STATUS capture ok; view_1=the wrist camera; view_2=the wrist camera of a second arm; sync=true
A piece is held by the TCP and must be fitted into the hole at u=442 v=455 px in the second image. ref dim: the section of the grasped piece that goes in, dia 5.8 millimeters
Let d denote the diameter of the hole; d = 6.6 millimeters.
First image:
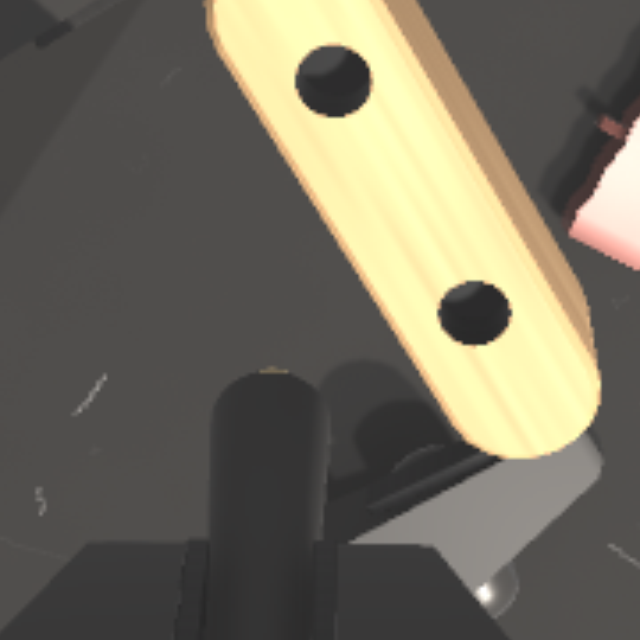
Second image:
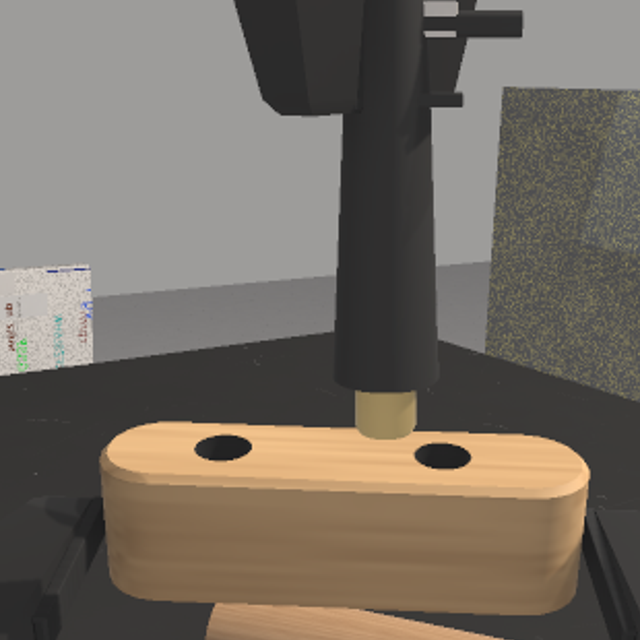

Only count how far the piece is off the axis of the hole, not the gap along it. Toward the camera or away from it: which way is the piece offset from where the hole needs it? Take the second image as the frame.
Toward

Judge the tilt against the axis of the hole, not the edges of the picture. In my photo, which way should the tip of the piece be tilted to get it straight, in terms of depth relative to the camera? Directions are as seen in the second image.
Away from the camera

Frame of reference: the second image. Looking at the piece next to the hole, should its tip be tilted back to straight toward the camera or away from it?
Its tip should be tilted back away from the camera.

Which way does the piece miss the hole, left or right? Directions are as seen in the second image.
left
